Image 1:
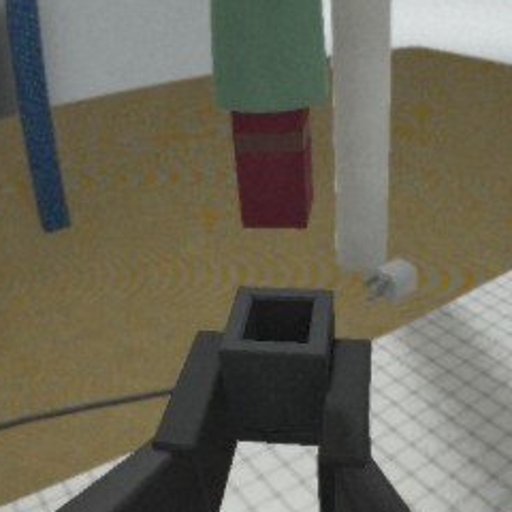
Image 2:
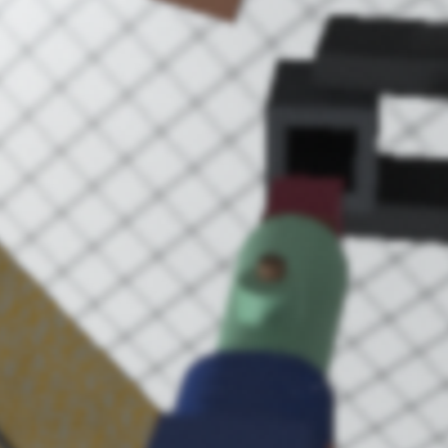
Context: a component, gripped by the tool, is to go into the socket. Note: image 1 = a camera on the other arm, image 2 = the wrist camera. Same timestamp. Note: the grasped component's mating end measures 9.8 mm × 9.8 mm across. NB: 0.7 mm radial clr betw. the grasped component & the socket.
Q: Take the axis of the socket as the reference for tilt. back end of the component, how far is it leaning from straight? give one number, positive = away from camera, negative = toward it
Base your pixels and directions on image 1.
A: +3.0°
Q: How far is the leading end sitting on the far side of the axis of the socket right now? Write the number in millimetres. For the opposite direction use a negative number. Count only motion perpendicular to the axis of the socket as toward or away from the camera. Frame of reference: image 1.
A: 0.7
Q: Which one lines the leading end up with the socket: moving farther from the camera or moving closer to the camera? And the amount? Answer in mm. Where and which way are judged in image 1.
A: closer, 0.7 mm
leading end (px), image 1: [279, 214]
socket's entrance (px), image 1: [278, 317]
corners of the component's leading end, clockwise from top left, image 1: [255, 200], [312, 200], [306, 228], [244, 228]
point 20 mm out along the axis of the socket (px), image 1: [270, 218]
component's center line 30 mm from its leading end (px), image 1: [266, 20]
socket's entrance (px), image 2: [321, 160]
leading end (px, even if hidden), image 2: [308, 208]
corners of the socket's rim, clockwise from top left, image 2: [285, 126], [358, 128], [355, 194], [285, 192]
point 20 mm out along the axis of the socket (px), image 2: [314, 215]
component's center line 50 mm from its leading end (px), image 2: [260, 412]
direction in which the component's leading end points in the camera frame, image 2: [0.07, -0.48, 0.87]
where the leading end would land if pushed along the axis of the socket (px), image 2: [315, 153]
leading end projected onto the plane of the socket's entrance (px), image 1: [286, 314]
